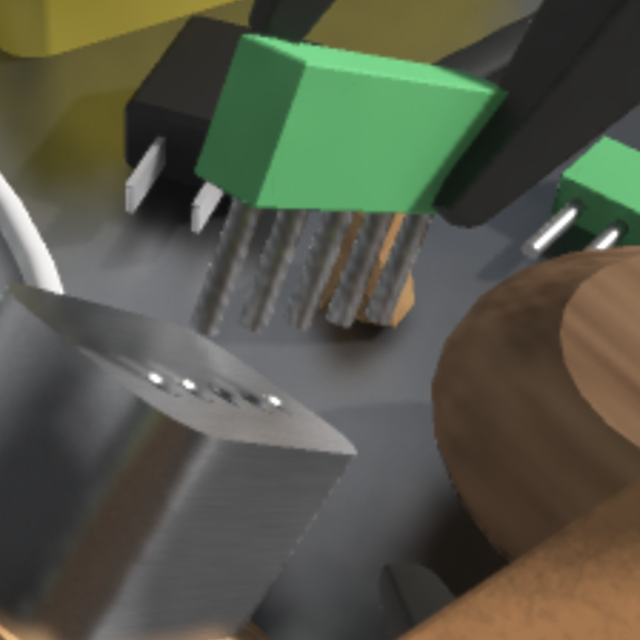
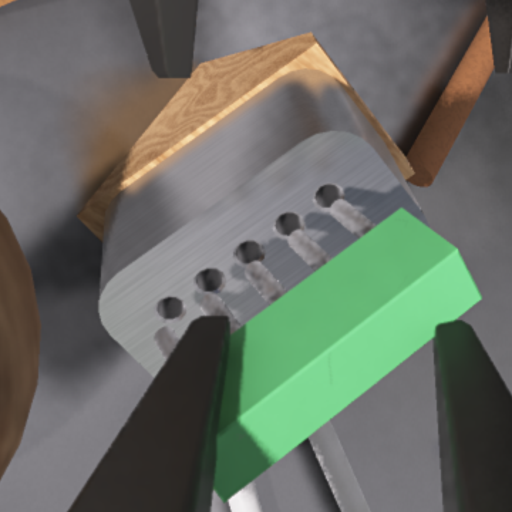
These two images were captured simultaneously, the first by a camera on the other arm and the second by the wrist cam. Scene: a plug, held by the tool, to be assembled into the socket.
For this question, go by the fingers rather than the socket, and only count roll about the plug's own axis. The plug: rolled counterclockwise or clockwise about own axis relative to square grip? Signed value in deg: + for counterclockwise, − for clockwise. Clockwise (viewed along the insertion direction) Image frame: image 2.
29
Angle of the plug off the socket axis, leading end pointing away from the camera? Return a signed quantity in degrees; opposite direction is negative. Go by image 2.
3
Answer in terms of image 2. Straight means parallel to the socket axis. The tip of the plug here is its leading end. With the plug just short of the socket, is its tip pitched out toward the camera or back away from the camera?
Back away from the camera
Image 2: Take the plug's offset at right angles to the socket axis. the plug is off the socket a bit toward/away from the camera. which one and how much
toward, 4.3 mm
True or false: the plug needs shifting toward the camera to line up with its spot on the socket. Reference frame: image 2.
False
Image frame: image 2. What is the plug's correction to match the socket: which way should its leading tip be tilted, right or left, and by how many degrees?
Right, 16 degrees
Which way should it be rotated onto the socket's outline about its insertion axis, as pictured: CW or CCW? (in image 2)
CCW
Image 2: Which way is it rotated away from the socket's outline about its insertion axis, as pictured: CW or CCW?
CW
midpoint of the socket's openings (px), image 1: (225, 395)
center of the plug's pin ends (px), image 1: (296, 323)
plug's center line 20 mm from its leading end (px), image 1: (357, 163)
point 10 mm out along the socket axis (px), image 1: (269, 325)
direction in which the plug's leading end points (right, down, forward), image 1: [-0.28, 0.90, 0.32]
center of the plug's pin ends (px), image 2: (254, 270)
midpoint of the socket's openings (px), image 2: (249, 253)
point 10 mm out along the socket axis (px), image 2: (255, 286)
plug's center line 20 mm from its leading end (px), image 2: (308, 331)
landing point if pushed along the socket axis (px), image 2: (246, 230)
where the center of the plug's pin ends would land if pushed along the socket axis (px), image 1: (241, 412)
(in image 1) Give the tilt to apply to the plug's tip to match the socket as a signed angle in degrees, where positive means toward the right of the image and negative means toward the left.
-10°
